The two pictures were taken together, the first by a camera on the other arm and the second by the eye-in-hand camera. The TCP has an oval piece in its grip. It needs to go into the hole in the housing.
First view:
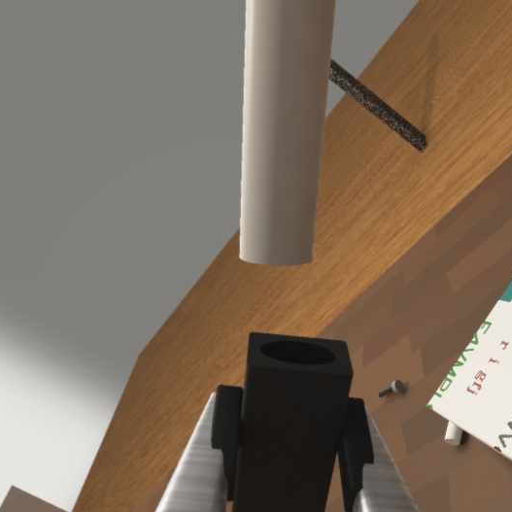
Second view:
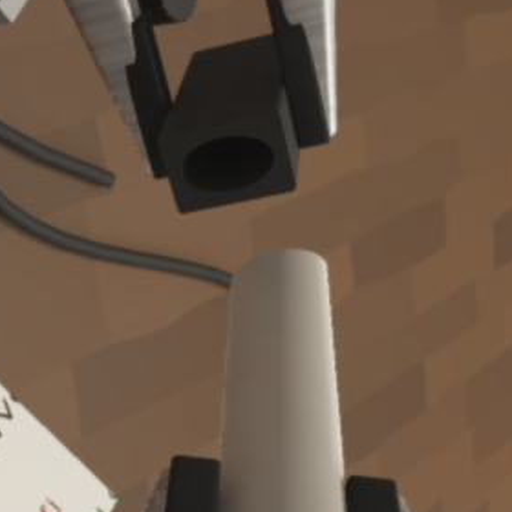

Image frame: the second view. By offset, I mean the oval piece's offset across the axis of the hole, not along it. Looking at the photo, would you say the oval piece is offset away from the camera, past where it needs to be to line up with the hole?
Yes
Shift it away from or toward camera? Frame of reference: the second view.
Toward
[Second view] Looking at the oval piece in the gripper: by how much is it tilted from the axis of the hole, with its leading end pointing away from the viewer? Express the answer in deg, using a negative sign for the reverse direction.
+1
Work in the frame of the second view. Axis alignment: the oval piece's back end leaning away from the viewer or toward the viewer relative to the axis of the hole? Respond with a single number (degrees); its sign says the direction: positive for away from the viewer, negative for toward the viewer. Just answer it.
-1
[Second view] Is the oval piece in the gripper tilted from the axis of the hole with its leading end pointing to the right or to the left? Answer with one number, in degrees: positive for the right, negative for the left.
-3
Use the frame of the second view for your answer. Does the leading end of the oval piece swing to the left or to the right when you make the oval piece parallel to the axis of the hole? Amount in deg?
right, 3 degrees
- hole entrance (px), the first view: [299, 352]
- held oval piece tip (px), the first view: [276, 258]
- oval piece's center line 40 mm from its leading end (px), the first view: [287, 68]
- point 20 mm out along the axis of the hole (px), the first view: [311, 267]
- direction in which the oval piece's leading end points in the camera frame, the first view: [-0.02, 0.88, 0.48]
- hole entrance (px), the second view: [227, 164]
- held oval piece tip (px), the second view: [278, 276]
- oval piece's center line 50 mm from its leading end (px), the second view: [279, 441]
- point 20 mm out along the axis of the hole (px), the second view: [215, 210]
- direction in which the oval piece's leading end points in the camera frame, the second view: [0.07, -0.55, 0.83]
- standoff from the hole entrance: 15 mm
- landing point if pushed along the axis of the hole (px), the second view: [283, 238]
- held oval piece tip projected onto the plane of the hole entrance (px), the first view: [269, 317]
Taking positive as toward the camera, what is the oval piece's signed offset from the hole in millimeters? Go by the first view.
-16 mm
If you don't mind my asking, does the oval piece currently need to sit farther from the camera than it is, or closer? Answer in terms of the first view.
closer
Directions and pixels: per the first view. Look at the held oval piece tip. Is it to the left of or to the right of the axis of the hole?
left
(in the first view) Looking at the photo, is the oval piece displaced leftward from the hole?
Yes
